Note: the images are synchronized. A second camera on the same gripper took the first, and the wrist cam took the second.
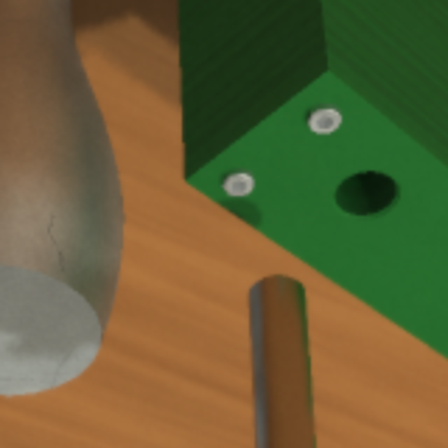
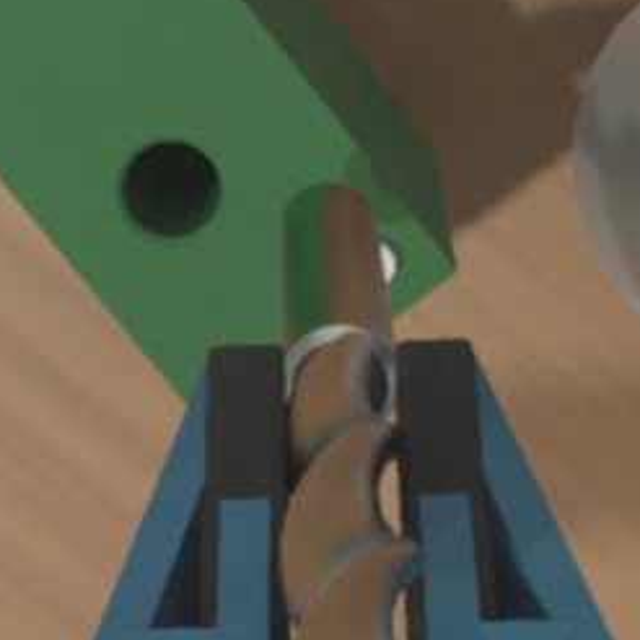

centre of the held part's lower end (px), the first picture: (276, 289)
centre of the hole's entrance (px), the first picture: (365, 196)
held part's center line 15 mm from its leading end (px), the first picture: (281, 376)
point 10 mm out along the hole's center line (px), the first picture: (372, 249)
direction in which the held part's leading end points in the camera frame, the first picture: [-0.01, -0.89, 0.46]
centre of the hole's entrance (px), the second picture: (171, 191)
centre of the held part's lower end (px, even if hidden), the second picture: (328, 227)
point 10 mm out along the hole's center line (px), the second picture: (165, 217)
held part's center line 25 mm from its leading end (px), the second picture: (334, 307)
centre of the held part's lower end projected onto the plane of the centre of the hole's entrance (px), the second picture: (327, 186)
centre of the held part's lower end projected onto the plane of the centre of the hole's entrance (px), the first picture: (270, 209)

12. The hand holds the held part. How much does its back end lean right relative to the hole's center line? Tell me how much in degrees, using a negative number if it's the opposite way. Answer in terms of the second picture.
1

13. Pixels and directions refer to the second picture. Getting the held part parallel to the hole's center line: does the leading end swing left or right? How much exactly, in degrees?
1° right

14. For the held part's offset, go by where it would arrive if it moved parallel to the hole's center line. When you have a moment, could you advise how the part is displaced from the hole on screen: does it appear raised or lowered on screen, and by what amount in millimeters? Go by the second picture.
Raised, 0.6 mm

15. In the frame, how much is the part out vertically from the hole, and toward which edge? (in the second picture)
0.6 mm, toward the top edge

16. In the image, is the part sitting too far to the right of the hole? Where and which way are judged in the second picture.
Yes

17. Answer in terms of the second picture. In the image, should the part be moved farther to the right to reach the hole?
No
